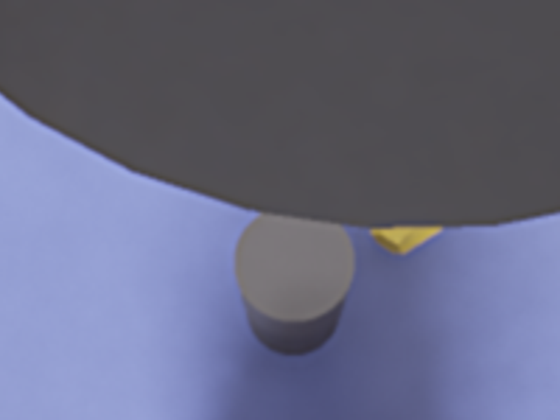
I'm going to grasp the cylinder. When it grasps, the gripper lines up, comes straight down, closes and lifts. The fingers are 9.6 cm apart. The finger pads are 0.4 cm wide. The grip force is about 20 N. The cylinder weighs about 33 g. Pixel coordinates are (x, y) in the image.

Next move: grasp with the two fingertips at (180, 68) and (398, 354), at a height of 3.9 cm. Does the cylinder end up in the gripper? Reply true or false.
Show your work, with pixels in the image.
Way in: clear.
The fingers overlap it by 1.8 cm from their tips.
They meet a corner or a slope.
That's too steep for friction to hold.
Answer: false
